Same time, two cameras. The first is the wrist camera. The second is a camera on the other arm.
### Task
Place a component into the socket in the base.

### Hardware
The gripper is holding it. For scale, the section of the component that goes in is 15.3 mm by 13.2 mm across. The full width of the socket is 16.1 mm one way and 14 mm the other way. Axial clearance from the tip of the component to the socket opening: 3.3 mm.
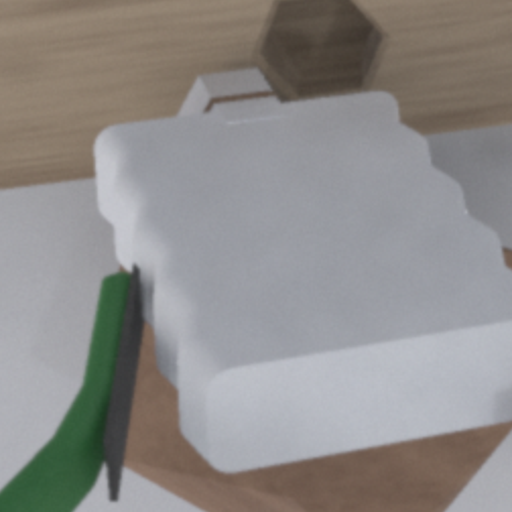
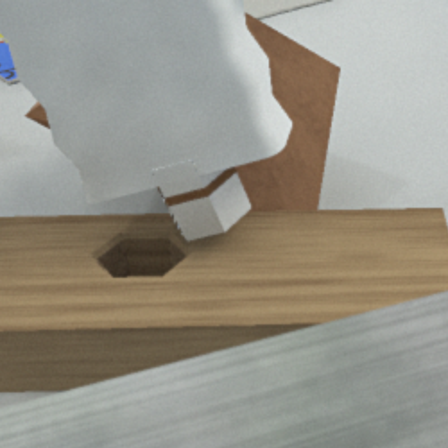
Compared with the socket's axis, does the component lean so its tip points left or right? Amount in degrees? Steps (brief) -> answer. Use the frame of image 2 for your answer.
Tip at (214, 218)
30 mm back along its center line: (139, 57)
If it were straight, that would be at (197, 47)
The difference has a component of 59.1 px left
At about 6.29 px/mm, that's 59.1 / 6.29 = 9.4 mm
Its rear end leans asin(9.4 / 30) = 18° that way, so its tip points right
So: right, 18°
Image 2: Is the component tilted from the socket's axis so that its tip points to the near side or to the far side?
near side
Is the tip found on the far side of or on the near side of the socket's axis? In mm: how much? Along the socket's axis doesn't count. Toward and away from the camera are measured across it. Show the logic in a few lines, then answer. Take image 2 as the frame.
Image 2: tip at (214, 218), socket at (141, 253)
Image 1: tip at (228, 116), socket at (320, 48)
Let g be the gap along the axis, d the offset away from image 2's camera, and s the offset to the right in image 2
s ≈ 13.7 mm
In image 2 it looks 4.7 mm out along the axis: 0.87 g + 0.5 d - 0.02 s = 4.7
In image 1 it looks 9.5 mm out along the axis: 0.45 g + 0.83 d + 0.33 s = 9.5
Solving: g = 3.3 mm, d = 4.2 mm
So: far side, 4.2 mm
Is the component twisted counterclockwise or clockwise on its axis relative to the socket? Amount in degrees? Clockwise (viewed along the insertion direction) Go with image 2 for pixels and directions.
clockwise, 10°
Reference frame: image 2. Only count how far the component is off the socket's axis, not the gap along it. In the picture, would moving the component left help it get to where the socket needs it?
Yes
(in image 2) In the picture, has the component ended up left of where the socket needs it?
No
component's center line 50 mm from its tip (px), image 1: (344, 326)
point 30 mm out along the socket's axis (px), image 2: (114, 85)
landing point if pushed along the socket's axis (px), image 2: (215, 234)
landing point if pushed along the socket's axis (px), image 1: (230, 103)
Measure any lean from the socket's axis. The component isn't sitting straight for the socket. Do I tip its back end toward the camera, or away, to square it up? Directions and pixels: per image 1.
Away
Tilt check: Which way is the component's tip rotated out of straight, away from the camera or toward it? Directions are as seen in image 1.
The tip is rotated 4° away from the camera.
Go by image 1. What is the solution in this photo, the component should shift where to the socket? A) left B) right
B
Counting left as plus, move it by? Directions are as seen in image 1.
-10.7 mm
